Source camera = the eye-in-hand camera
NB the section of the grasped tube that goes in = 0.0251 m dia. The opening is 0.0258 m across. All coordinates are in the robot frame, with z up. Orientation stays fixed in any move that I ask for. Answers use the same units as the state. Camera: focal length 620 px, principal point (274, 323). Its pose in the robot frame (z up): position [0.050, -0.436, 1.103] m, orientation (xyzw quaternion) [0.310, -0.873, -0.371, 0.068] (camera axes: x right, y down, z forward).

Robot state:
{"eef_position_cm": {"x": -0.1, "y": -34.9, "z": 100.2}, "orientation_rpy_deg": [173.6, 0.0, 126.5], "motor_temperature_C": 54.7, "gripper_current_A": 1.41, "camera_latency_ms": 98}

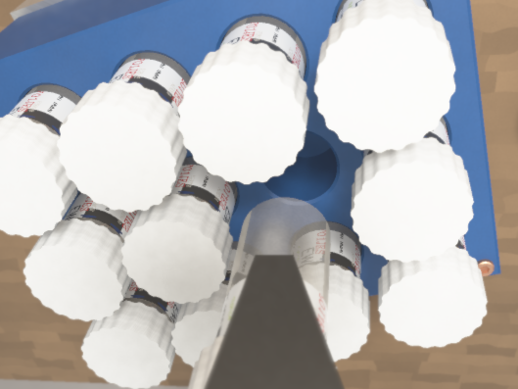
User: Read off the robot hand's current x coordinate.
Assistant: -0.1
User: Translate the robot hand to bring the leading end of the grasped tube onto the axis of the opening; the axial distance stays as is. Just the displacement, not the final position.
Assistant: {"x": 0.0, "y": 0.0, "z": 0.0}
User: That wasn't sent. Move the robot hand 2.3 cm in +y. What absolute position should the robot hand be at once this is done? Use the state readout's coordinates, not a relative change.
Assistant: {"x": -0.1, "y": -32.6, "z": 100.2}
